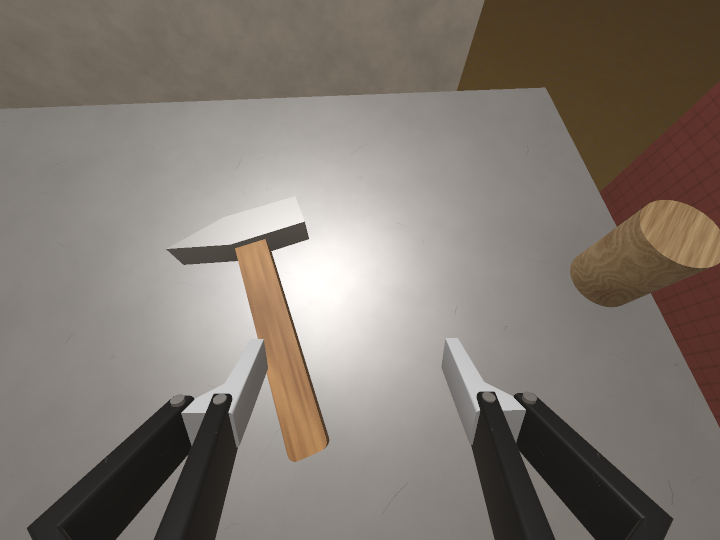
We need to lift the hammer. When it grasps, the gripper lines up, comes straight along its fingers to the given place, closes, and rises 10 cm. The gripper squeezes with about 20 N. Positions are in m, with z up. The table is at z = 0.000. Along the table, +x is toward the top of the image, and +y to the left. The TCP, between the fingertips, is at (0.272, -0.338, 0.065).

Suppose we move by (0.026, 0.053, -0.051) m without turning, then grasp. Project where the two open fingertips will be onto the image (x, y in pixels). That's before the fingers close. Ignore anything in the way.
(210, 328) and (340, 327)

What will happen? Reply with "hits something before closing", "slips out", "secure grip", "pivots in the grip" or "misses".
pivots in the grip

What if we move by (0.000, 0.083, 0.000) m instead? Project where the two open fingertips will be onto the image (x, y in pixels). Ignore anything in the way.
(94, 353) and (274, 352)

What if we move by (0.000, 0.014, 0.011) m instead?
(229, 349) and (419, 348)

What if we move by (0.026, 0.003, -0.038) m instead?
(282, 324) and (418, 324)
